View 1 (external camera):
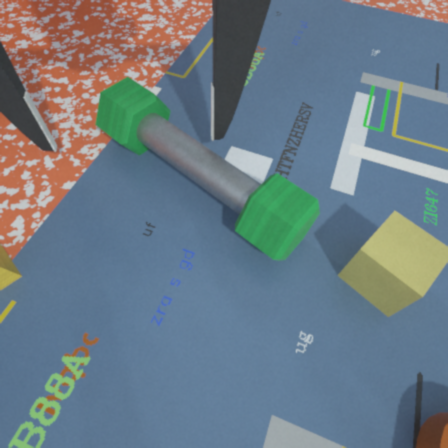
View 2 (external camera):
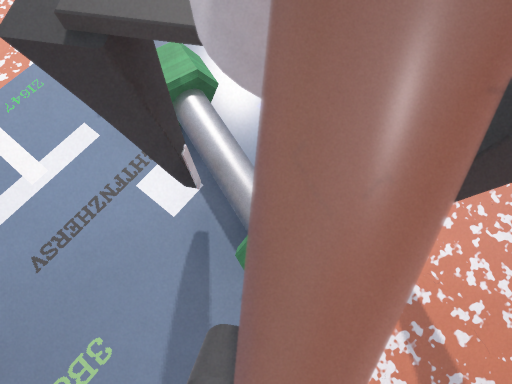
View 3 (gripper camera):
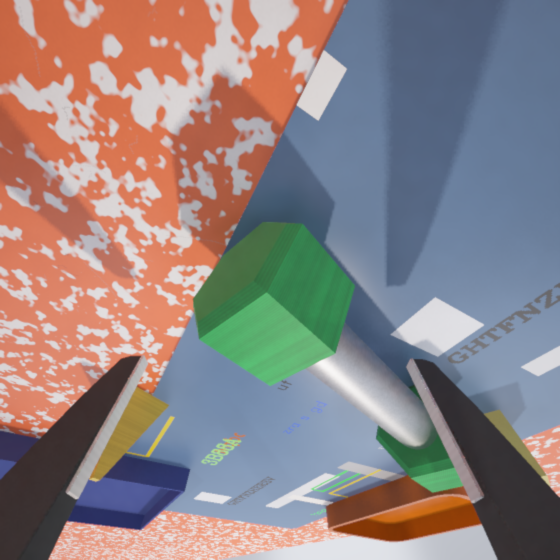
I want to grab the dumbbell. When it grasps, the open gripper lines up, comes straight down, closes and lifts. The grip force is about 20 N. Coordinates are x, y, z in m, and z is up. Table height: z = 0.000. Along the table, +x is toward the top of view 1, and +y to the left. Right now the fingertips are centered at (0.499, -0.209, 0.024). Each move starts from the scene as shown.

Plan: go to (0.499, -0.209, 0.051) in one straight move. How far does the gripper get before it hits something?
All the way

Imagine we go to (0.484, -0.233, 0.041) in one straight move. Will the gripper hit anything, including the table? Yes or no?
No

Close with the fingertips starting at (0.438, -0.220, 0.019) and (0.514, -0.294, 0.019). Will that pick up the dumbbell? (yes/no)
yes
